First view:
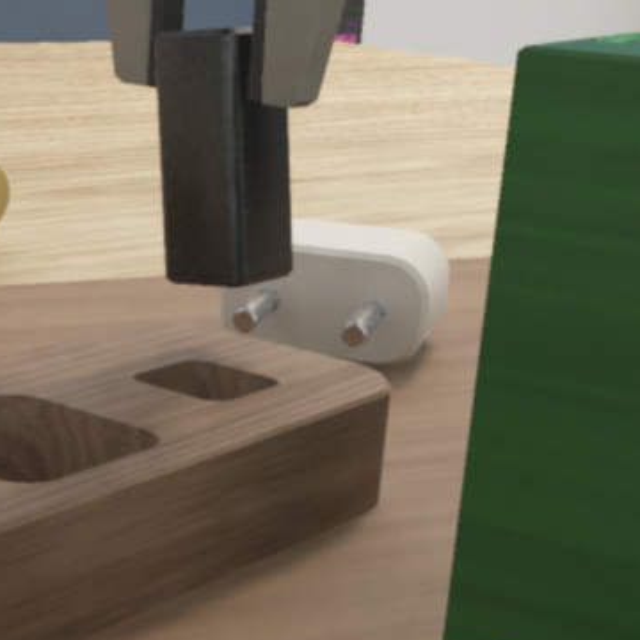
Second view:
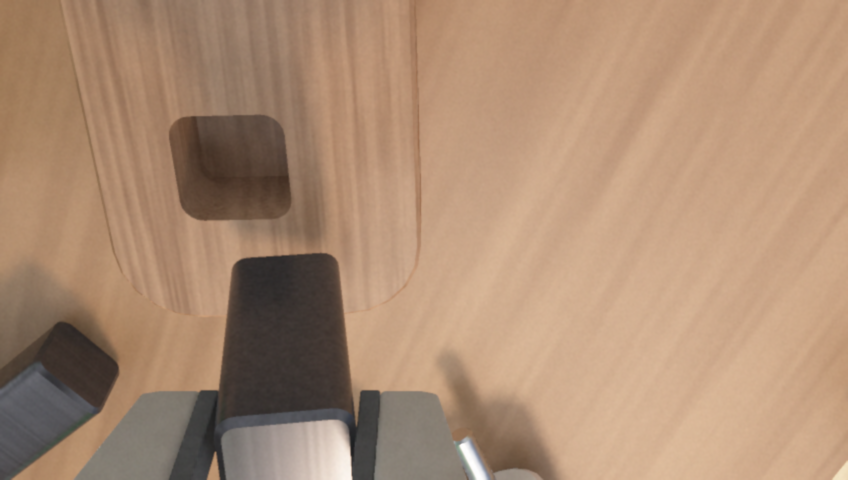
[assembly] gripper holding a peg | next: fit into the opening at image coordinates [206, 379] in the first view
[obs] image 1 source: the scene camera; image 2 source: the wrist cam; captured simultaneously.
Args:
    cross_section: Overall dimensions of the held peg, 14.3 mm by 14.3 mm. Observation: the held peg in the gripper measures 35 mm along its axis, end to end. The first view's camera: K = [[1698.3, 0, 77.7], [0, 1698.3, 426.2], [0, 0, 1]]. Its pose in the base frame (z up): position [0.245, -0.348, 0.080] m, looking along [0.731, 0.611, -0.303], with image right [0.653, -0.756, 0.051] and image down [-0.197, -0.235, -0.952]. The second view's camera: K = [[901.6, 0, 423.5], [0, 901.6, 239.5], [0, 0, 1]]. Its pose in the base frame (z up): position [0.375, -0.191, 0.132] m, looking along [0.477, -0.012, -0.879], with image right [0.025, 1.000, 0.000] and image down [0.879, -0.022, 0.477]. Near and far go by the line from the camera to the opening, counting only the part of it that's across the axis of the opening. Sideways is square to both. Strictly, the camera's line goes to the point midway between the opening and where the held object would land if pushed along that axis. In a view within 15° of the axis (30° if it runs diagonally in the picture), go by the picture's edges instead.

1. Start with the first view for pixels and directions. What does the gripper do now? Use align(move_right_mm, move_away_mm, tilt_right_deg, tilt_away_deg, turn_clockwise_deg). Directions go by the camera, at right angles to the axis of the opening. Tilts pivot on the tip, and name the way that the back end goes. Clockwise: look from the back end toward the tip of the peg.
align(-2.1, -16.7, 7, -4, -1)

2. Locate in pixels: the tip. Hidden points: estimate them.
(229, 279)

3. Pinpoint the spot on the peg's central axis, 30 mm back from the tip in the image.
(221, 64)

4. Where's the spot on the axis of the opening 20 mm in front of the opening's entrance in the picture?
(217, 234)

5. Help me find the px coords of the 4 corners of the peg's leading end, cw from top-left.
(166, 283), (221, 270), (292, 275), (238, 288)

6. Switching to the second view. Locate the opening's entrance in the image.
(231, 169)

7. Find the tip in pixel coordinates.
(288, 298)

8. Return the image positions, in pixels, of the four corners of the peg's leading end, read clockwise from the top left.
(236, 260), (332, 254), (336, 333), (245, 340)

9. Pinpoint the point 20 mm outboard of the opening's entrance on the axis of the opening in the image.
(200, 237)

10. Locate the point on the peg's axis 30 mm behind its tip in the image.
(288, 441)

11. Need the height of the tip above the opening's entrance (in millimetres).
10.4 mm

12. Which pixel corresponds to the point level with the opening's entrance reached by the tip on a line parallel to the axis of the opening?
(297, 260)

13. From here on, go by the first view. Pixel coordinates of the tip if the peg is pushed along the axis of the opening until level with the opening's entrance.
(224, 349)

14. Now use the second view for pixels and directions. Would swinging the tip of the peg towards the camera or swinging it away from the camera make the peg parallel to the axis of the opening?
Towards

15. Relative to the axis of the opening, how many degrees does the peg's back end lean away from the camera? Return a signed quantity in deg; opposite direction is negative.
-4
